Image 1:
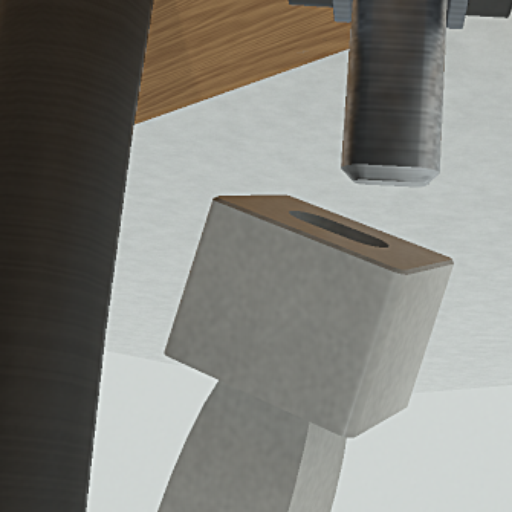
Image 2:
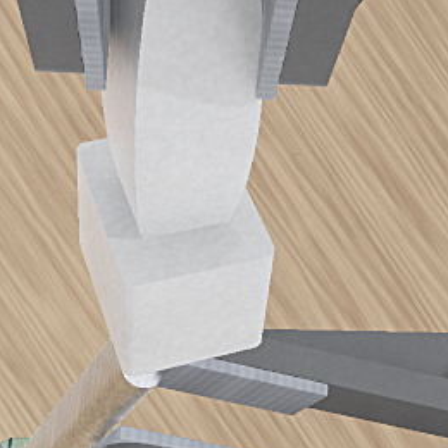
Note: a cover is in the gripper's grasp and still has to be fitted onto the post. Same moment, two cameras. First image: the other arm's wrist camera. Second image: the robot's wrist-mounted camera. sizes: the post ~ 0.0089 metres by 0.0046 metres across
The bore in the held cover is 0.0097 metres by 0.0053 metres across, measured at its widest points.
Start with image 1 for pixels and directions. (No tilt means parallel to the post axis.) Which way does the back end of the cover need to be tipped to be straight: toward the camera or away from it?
The back end needs to be tipped toward the camera.
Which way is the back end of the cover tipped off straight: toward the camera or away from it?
The back end is tipped away from the camera.
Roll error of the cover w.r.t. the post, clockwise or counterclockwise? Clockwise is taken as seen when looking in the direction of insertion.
counterclockwise
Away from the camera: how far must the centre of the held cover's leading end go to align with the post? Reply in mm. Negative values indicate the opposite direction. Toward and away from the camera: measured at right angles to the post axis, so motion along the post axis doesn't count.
+0.3
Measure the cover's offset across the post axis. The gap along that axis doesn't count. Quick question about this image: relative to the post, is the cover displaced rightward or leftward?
It's displaced leftward.
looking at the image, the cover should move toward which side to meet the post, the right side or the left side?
the right side
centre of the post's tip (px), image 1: (389, 183)
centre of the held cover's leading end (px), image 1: (338, 228)
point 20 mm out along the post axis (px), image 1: (376, 414)
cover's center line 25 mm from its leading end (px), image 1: (253, 494)
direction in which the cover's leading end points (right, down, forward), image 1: [0.31, -0.95, -0.03]
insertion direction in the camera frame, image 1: [0.04, -0.97, 0.26]
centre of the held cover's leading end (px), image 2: (167, 291)
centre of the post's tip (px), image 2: (148, 343)
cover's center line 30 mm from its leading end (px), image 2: (178, 70)
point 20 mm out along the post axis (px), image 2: (212, 270)
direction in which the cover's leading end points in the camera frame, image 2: [-0.05, 0.69, 0.72]
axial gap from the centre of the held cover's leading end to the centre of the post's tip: 4.4 mm
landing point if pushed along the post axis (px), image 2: (155, 306)
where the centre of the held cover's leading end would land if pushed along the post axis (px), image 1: (342, 180)
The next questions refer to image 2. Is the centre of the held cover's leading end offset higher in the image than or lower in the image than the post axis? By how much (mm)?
higher, 4.2 mm
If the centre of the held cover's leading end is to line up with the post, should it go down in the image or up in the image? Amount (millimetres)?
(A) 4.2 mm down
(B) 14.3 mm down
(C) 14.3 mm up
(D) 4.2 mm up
A
